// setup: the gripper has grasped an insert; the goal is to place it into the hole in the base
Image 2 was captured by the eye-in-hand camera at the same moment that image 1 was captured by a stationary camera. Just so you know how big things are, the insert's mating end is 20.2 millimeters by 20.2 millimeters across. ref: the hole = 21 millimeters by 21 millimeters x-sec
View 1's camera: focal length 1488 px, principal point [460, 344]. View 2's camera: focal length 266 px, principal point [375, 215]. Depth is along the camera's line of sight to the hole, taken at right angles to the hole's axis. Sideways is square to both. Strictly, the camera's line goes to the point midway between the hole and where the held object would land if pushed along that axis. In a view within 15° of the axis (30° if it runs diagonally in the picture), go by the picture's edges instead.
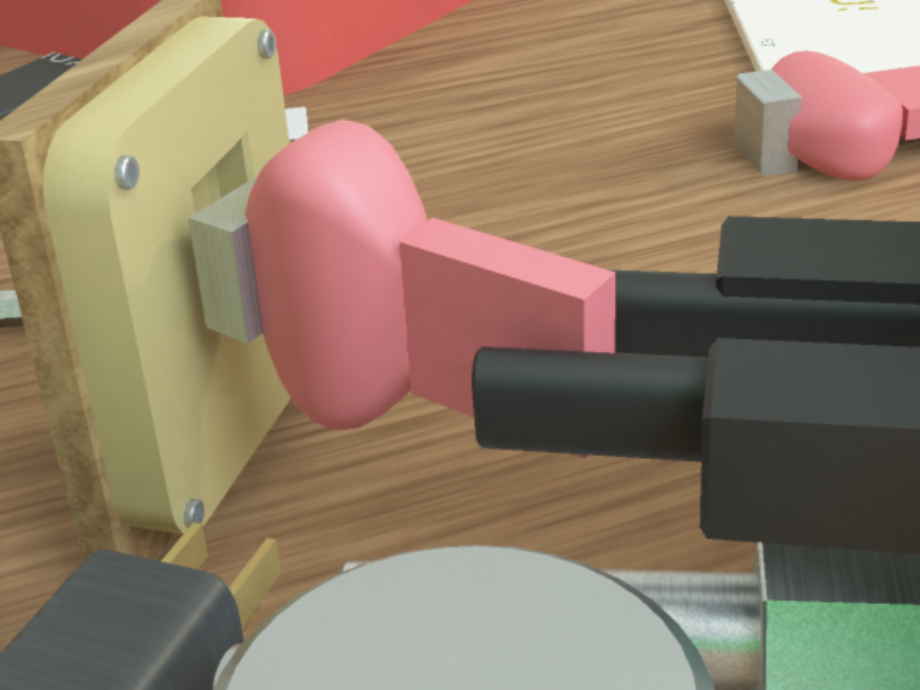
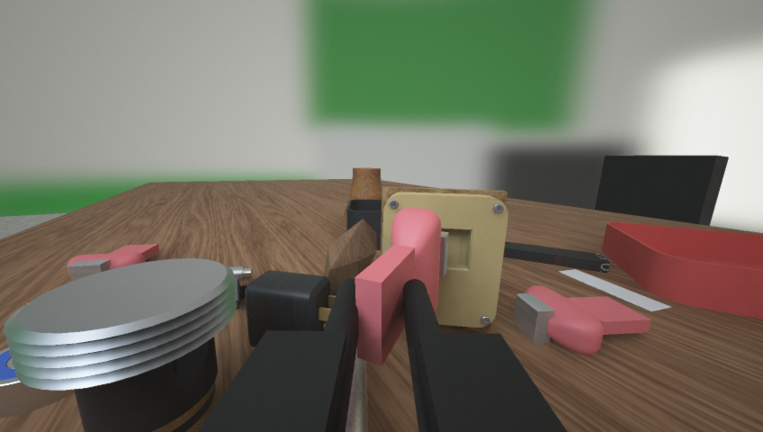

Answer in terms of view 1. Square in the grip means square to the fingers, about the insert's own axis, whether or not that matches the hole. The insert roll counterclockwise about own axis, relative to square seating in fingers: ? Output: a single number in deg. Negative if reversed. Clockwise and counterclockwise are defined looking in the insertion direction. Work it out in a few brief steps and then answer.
Across its tip, its midline runs from [229, 192] to [244, 295]
Square in the fingers, that would run from [229, 192] to [244, 295]
So it's rolled about 0°
=> 0

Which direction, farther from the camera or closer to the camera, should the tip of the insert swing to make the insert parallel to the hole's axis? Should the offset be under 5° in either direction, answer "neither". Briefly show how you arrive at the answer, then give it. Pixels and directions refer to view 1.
If it were straight, the insert would be seen about 66° from end-on
It's seen about 51° from end-on
Its tail end leans 66 - 51 = 15° closer to the camera, so its tip points farther from the camera
=> Closer

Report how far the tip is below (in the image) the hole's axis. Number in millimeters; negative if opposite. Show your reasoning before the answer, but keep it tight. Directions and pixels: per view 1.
Tip at [237, 245], hole at [230, 220]
Gap along the axis ≈ 6.8 mm
Pushed straight in, it lands at [199, 242]
Its miss has a component of 23.8 px down in the image
Scale that way ≈ 6.0 px/mm
Offset = 23.8 / 6.0 = 4.0 mm
=> 4.0

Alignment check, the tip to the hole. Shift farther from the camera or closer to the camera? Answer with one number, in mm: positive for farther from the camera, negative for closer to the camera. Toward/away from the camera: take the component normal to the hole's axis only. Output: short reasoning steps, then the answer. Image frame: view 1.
View 1: tip at [237, 245], hole at [230, 220]
View 2: tip at [428, 248], hole at [449, 249]
Let g be the gap along the axis, d the offset away from view 1's camera, and s the offset downward in view 1
s ≈ 4.0 mm
In view 1 it looks 1.4 mm out along the axis: 0.91 g + 0.42 d = 1.4
In view 2 it looks -4.7 mm out along the axis: 0.35 g + 0.79 d + 0.5 s = -4.7
Solving: g = 6.9 mm, d = -11.5 mm
=> 11.5

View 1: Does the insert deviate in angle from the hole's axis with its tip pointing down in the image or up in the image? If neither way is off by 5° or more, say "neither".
Up

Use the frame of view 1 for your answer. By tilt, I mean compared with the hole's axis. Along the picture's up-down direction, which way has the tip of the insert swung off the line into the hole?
Upward

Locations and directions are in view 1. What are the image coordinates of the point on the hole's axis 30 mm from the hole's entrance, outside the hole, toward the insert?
[396, 234]

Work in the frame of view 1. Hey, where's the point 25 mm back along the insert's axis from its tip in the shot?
[358, 286]

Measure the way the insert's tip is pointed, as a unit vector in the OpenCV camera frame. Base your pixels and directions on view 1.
[-0.82, -0.29, 0.50]

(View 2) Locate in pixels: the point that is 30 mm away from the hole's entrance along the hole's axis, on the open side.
[460, 272]

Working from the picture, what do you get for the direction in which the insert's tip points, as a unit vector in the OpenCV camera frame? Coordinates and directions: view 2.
[0.43, -0.21, 0.88]

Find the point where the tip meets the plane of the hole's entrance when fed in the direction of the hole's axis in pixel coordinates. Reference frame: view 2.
[427, 244]
